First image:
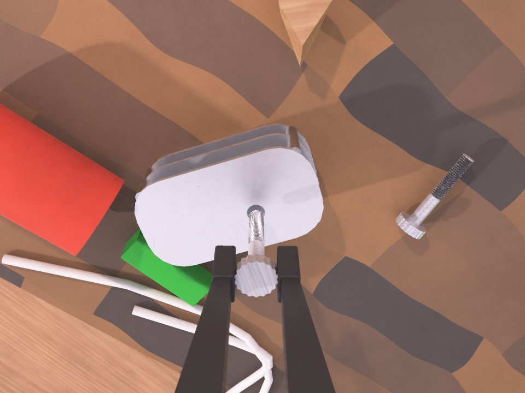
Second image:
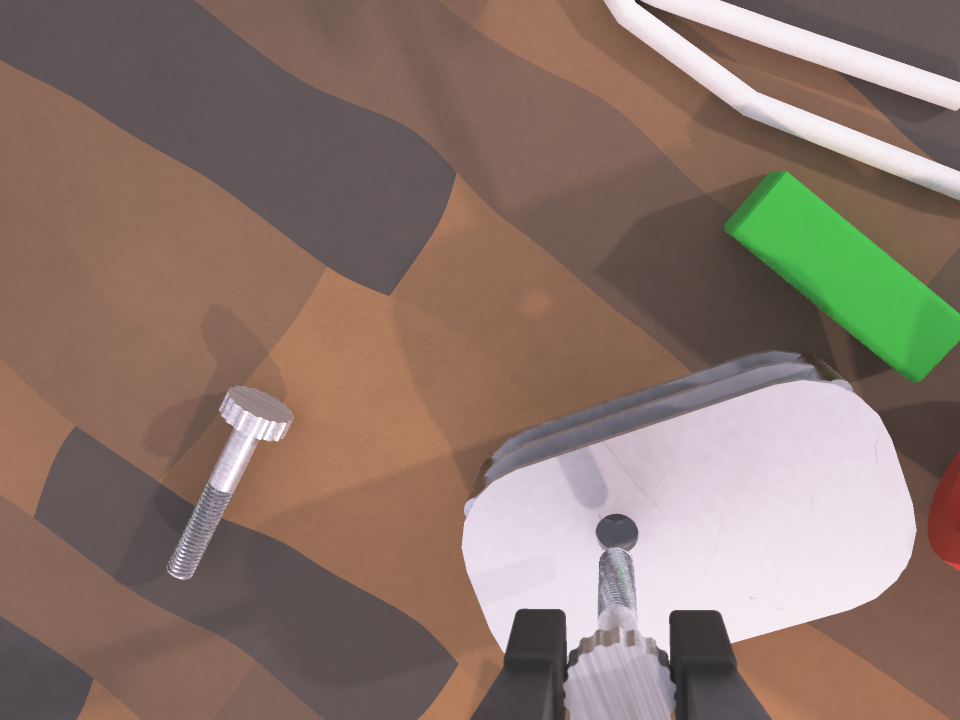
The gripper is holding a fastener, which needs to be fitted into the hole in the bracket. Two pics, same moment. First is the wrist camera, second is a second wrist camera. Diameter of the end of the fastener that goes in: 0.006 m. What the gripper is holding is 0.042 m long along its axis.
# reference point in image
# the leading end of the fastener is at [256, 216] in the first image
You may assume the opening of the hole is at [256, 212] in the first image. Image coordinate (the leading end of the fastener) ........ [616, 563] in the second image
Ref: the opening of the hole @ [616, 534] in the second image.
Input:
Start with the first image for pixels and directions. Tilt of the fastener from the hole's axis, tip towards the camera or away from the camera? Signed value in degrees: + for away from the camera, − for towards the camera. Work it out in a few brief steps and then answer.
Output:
If it were straight, the fastener would be seen about 29° from end-on
It's seen about 29° from end-on
Its tail end leans 29 - 29 = 0°
Answer: 0
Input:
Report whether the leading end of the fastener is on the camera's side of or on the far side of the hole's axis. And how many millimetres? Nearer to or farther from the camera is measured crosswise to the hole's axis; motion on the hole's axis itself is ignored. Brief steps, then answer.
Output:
The first image: tip at [256, 216], hole at [256, 212]
The second image: tip at [616, 563], hole at [616, 534]
Let g be the gap along the axis, d the offset away from the first image's camera, and s the offset to the right in the first image
s ≈ 0.2 mm
In the first image it looks 1.4 mm out along the axis: 0.48 g + 0.88 d = 1.4
In the second image it looks 4.8 mm out along the axis: 0.36 g - 0.93 d - 0.01 s = 4.8
Solving: g = 7.2 mm, d = -2.4 mm
Answer: Camera's side, 2.4 mm
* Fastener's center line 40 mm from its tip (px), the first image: [256, 275]
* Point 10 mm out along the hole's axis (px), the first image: [255, 225]
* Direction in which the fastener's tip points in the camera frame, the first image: [-0.01, -0.46, 0.89]
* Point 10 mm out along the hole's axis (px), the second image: [617, 556]
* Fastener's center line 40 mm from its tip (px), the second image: [619, 686]
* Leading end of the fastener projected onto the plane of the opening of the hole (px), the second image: [615, 546]
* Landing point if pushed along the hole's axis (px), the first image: [256, 207]
